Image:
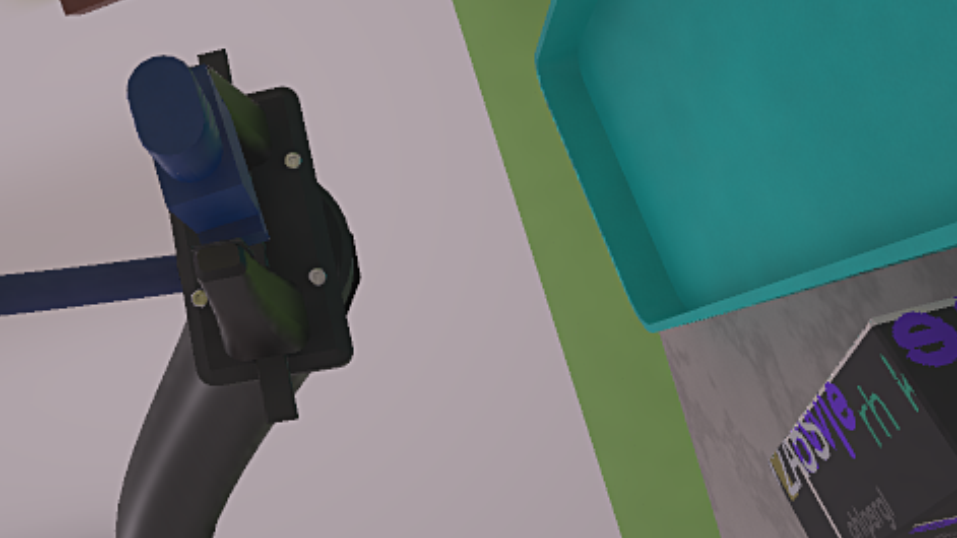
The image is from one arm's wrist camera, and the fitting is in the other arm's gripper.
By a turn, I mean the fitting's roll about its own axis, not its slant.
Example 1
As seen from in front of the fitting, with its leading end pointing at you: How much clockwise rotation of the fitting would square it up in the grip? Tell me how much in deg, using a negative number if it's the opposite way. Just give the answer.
+6

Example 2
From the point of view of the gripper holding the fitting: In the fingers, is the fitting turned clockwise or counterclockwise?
clockwise
